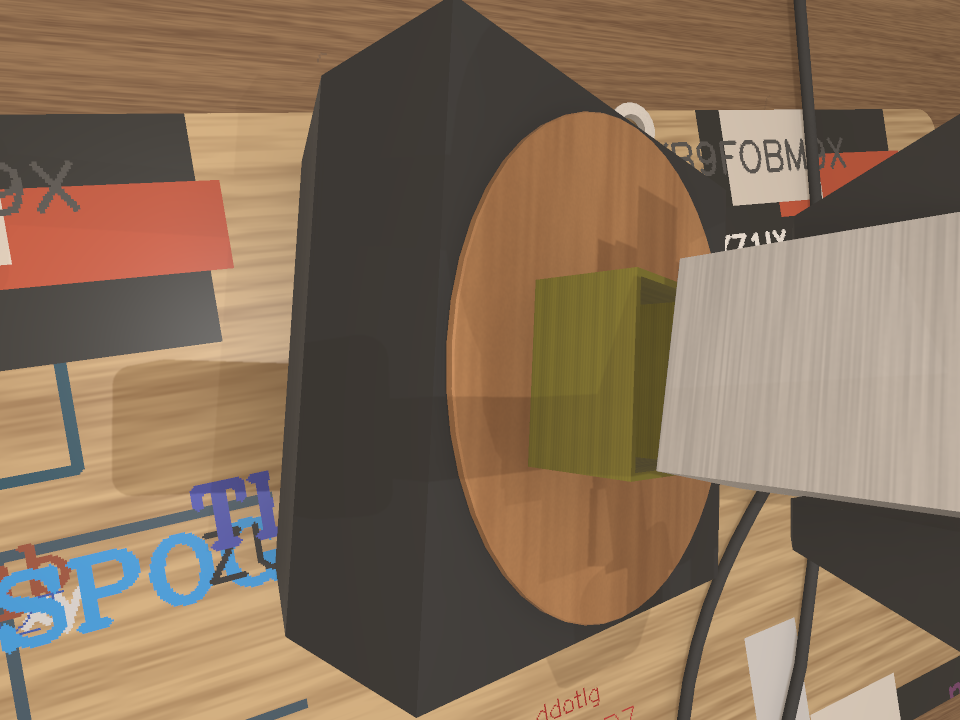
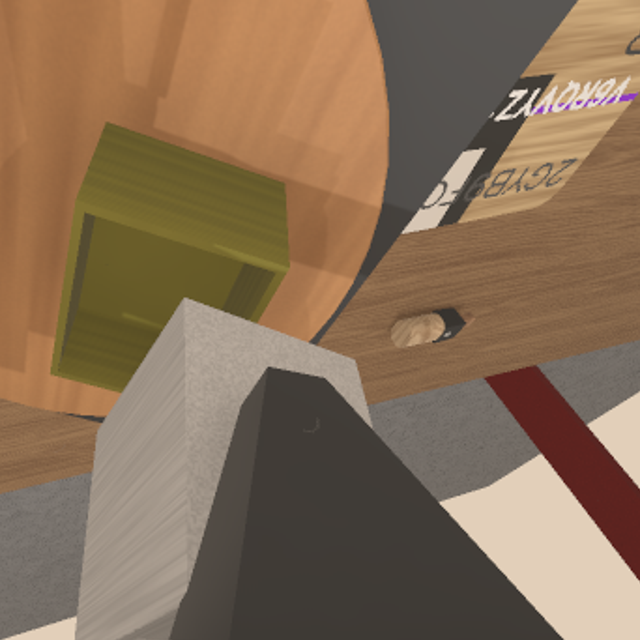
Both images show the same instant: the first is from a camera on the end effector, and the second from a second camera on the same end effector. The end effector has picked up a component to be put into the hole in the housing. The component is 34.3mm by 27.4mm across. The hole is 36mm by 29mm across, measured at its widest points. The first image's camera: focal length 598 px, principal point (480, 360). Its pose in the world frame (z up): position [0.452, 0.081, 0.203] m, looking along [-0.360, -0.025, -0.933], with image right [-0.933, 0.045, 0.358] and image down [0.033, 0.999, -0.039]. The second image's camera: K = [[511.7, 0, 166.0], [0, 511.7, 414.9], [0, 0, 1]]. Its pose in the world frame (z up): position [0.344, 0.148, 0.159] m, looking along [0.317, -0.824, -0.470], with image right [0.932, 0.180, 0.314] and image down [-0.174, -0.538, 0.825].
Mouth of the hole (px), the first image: (674, 377)
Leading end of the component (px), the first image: (711, 379)
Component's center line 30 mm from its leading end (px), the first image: (922, 380)
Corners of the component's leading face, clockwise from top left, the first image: (679, 258), (755, 307), (739, 488), (655, 470)
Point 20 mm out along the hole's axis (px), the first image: (781, 379)
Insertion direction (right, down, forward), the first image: [-0.73, 0.01, 0.69]
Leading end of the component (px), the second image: (213, 398)
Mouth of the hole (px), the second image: (152, 328)
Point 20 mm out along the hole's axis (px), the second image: (135, 422)
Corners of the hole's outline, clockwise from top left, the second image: (84, 212), (276, 272), (198, 408), (57, 371)
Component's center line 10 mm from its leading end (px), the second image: (215, 452)
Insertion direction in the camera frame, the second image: [0.11, -0.80, 0.59]
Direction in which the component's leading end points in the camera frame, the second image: [0.01, -0.82, 0.57]
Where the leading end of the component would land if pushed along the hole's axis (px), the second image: (217, 343)
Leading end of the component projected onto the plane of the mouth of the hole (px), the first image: (646, 378)
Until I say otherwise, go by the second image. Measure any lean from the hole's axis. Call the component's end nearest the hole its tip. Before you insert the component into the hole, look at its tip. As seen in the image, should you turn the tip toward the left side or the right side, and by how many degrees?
The right side, 6 degrees
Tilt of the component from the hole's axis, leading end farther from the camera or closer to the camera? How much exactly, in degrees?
Closer, 2°
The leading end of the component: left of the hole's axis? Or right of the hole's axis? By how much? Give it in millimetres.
Right, 11.4 mm
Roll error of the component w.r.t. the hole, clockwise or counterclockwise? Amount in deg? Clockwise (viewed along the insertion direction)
Clockwise, 9°
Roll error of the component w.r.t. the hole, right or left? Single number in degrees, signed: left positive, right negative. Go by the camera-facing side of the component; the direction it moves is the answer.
-9
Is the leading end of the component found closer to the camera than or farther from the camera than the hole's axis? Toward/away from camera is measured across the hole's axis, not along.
Farther
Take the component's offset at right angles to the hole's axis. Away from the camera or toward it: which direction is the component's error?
Away from the camera.
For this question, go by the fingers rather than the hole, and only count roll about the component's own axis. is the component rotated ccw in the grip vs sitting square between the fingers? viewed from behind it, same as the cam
no
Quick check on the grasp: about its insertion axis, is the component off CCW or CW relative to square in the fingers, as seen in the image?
CW
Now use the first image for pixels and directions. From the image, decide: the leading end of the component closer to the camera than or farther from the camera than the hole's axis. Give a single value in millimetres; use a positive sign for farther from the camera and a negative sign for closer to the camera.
-11.5
